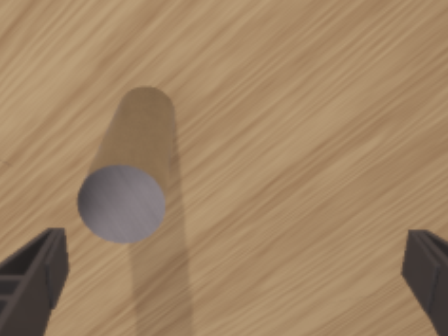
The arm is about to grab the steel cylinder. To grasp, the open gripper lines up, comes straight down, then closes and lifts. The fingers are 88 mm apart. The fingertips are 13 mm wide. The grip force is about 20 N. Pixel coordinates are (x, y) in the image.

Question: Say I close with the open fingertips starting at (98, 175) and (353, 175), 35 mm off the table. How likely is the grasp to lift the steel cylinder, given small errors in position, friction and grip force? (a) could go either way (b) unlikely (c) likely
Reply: a
